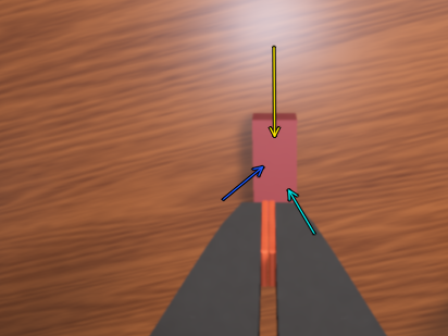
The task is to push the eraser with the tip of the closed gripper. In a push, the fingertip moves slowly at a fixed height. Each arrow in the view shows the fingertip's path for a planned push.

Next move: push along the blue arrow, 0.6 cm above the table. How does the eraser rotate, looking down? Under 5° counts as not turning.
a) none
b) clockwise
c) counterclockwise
a
